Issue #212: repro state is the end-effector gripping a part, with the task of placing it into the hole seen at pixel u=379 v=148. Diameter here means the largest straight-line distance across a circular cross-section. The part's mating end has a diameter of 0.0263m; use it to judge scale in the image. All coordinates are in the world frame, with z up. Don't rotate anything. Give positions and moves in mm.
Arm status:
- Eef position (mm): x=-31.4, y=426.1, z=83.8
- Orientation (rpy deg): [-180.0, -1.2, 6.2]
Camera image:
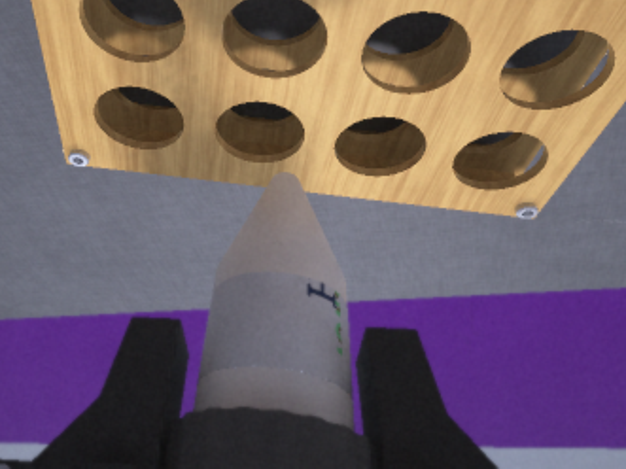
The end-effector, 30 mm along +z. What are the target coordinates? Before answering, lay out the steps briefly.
Now at x=-31.4, y=426.1, z=83.8
Move by x=0.0, y=0.0, z=30.0
x: -31.4 + 0.0 = -31.4
y: 426.1 + 0.0 = 426.1
z: 83.8 + 30.0 = 113.8
Answer: x=-31.4, y=426.1, z=113.8

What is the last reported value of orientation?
[-180.0, -1.2, 6.2]
